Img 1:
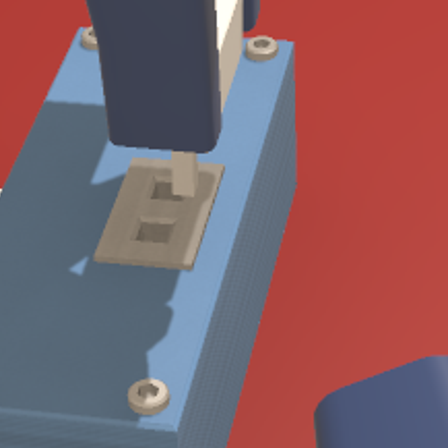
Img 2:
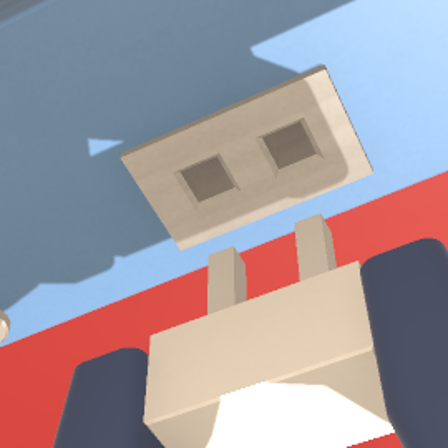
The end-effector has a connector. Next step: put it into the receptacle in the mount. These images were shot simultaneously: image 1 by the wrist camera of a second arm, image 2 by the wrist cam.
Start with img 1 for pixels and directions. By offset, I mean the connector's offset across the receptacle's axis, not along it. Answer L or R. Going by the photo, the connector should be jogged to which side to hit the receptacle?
L
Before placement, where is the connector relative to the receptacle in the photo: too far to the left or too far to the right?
It's too far to the right.
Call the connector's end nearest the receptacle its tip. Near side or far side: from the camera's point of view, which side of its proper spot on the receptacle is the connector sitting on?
Near side
